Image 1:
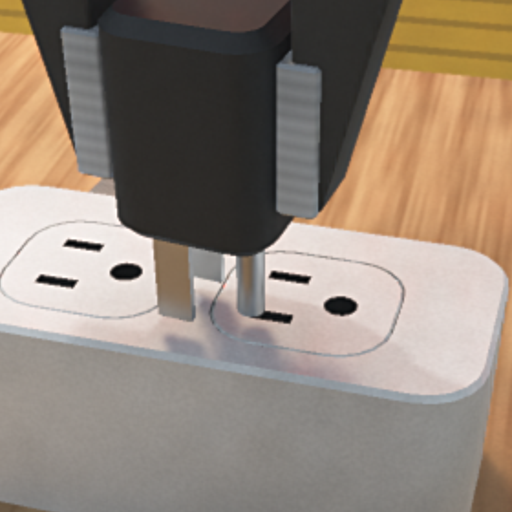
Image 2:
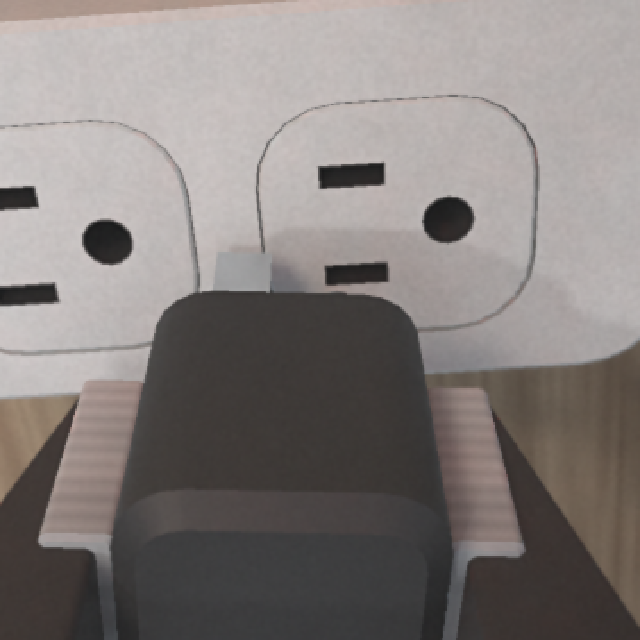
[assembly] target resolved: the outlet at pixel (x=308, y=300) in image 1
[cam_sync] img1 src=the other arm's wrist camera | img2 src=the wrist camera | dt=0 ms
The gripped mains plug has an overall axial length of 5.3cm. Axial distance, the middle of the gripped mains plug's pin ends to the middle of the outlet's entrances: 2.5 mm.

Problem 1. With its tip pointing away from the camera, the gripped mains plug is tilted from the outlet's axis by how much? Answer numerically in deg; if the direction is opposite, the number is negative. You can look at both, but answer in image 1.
0
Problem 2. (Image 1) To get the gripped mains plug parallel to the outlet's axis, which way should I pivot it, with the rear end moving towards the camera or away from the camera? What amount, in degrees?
0°
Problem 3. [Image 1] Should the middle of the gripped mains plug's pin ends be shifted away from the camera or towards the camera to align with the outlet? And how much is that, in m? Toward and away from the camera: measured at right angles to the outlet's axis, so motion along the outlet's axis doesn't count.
Away, 0.0045 m
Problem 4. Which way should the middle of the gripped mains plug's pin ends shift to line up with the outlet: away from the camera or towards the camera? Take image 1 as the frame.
Away
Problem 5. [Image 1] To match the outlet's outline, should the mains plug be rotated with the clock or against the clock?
against
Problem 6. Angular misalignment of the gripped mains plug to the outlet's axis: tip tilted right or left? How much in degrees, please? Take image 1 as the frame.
0°
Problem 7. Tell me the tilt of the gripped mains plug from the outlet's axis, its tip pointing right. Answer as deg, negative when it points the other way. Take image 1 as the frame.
0
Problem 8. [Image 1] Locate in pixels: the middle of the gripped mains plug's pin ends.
x=219, y=304
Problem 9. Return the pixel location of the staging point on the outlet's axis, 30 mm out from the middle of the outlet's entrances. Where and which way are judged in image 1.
x=312, y=144
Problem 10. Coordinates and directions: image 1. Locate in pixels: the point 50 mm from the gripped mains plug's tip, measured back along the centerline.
x=208, y=16
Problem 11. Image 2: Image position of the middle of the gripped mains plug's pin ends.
x=287, y=305
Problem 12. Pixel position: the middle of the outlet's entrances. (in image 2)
x=398, y=223
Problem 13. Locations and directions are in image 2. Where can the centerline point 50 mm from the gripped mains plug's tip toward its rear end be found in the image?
x=280, y=606
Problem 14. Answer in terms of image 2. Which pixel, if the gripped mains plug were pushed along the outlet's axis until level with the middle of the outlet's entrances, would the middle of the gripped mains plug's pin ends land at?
x=287, y=295
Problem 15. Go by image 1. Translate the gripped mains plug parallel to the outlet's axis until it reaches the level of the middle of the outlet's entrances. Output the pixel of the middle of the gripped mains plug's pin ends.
x=220, y=315
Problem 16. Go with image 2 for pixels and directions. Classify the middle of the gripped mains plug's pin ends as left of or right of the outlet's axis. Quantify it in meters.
Left, 0.0137 m
